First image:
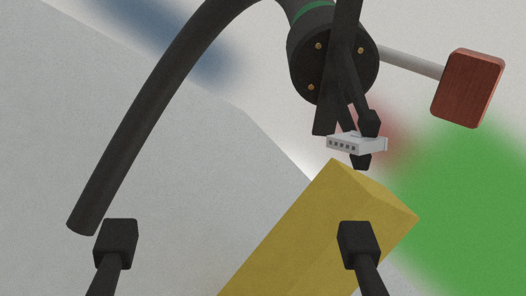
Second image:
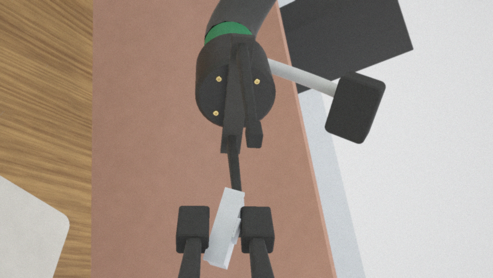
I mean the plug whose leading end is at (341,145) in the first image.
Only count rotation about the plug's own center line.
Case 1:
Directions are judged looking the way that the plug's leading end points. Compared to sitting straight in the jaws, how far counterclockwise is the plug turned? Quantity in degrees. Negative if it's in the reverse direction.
-16.4
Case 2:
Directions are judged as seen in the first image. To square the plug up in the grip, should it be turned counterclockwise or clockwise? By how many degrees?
Clockwise, 16.4 deg
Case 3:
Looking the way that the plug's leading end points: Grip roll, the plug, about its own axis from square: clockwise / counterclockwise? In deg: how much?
Clockwise, 16.4 deg
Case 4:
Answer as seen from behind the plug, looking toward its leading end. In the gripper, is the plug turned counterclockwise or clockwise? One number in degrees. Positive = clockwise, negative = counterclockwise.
16.4
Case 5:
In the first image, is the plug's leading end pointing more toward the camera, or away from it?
Toward
